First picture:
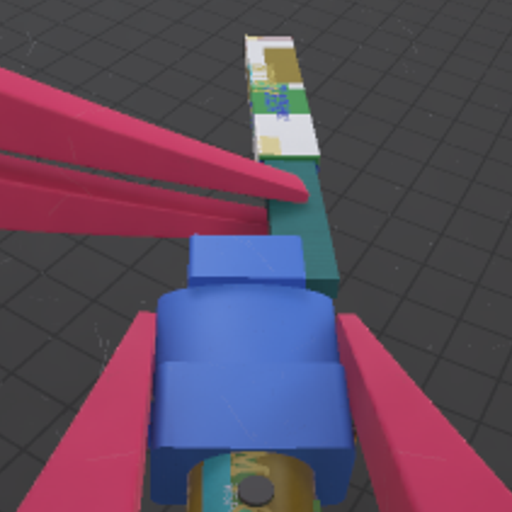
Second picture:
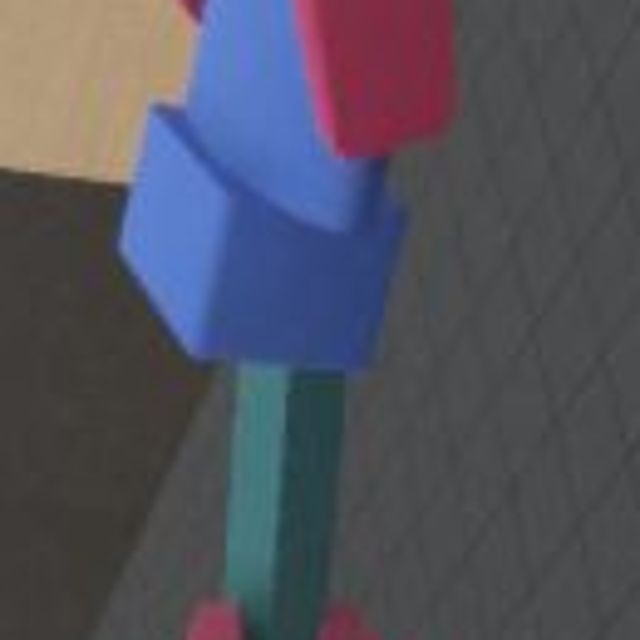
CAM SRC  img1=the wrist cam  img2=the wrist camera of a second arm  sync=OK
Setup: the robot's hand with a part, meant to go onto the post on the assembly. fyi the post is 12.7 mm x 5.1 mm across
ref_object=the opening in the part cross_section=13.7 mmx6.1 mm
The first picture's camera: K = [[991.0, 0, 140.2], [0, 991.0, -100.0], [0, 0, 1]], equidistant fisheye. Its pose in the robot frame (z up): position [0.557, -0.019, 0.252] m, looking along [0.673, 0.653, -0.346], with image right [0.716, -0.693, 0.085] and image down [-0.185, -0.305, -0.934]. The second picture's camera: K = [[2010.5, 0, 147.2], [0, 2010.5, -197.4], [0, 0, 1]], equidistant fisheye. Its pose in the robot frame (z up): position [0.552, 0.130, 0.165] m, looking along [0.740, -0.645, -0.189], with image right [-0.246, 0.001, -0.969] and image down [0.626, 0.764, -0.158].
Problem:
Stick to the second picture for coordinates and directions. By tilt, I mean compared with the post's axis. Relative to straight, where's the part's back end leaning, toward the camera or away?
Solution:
It's leaning away from the camera.
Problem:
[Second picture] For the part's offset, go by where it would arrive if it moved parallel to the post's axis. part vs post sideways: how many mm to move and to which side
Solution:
4.5 mm, right
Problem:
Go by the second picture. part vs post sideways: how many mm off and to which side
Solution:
4.5 mm, left
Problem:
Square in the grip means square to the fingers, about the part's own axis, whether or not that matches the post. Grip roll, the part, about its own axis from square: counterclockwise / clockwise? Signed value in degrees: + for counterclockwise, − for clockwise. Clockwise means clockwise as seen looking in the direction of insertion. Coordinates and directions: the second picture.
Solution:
0
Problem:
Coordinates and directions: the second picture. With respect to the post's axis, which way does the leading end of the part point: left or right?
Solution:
Left
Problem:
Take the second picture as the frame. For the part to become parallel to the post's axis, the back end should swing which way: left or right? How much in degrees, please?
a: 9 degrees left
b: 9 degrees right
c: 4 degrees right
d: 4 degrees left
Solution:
a
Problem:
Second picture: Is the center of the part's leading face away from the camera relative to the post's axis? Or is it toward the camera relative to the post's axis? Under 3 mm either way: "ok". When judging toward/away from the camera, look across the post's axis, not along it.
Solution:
Toward
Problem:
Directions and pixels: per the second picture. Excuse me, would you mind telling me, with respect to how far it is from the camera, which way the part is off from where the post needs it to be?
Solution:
Too near the camera
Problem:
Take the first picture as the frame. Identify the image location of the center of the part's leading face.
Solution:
[243, 261]
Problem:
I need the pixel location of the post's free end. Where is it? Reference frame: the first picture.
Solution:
[307, 288]
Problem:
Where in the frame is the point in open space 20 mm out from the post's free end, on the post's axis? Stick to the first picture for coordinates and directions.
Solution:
[316, 347]
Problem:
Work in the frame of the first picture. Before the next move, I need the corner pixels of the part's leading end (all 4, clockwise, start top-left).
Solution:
[189, 233], [301, 234], [295, 286], [187, 285]
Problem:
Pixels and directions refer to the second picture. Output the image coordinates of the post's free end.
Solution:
[297, 283]
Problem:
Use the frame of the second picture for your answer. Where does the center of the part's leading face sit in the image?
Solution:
[238, 308]
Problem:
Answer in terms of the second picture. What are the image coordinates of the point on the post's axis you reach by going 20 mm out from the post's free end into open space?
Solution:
[312, 50]
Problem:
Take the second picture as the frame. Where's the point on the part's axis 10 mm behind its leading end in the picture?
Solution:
[267, 182]
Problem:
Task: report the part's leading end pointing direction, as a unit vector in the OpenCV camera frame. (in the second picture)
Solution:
[-0.20, 0.97, 0.10]
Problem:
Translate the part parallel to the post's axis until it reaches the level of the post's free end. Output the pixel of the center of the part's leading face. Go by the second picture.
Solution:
[235, 359]
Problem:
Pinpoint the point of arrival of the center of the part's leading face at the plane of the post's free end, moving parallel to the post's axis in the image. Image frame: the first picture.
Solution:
[243, 249]
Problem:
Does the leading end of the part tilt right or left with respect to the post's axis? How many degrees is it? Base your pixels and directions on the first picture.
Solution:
Right, 1 degree
